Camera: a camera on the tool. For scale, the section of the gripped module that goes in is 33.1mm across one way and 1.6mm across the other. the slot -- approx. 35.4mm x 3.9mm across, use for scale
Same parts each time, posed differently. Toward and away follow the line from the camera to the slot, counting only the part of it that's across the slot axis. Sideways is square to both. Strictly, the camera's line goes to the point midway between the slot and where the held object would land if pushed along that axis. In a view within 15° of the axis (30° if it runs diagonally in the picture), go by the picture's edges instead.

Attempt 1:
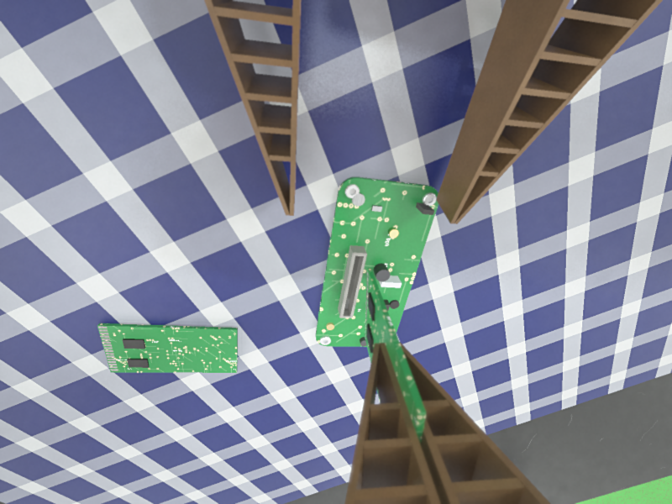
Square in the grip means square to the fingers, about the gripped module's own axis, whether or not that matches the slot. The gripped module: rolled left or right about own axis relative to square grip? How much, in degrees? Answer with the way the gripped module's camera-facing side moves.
0 degrees
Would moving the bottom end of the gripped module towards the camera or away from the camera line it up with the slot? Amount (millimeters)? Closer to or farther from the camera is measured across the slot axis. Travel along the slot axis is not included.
away, 5.3 mm
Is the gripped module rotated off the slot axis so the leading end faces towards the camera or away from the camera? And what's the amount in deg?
away, 7 degrees
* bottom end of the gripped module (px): [367, 303]
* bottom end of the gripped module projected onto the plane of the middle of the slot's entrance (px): [358, 276]
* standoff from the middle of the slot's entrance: 19.7 mm

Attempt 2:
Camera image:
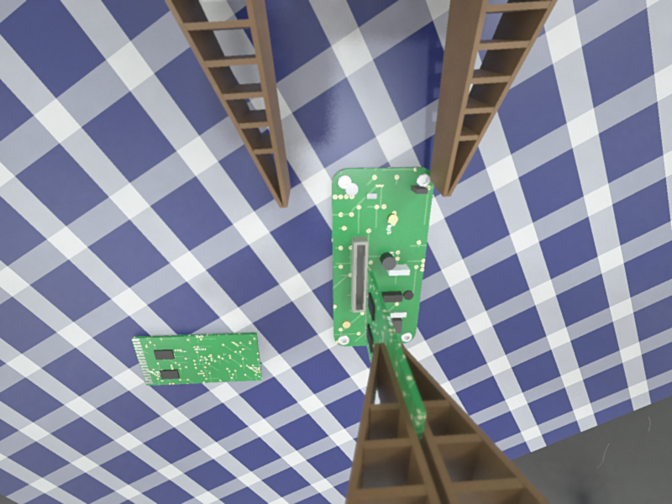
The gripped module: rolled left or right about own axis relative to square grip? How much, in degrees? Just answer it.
0 degrees
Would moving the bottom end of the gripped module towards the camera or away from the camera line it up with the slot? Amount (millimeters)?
away, 0.4 mm
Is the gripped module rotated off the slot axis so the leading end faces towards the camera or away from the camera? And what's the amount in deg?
0 degrees
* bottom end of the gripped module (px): [367, 303]
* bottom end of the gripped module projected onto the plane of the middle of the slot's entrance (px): [360, 278]
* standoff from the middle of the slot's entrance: 22.0 mm

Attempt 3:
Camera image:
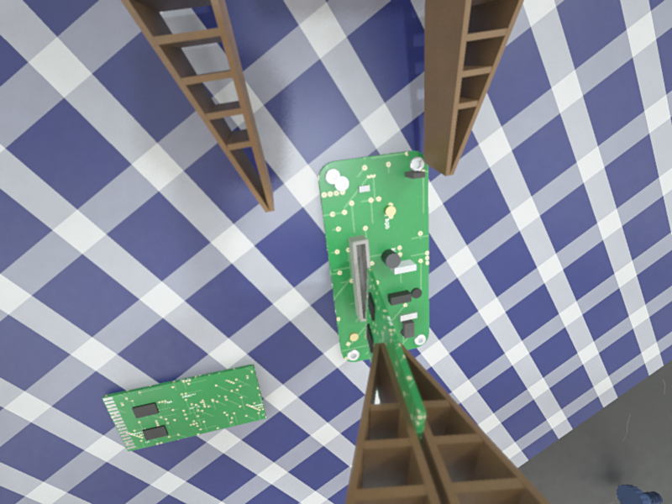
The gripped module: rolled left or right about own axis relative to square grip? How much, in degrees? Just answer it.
0 degrees
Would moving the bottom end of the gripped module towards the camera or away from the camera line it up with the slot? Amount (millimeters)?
towards, 5.1 mm
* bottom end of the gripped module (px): [367, 303]
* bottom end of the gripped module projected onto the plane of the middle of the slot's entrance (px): [363, 295]
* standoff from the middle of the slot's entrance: 7.0 mm
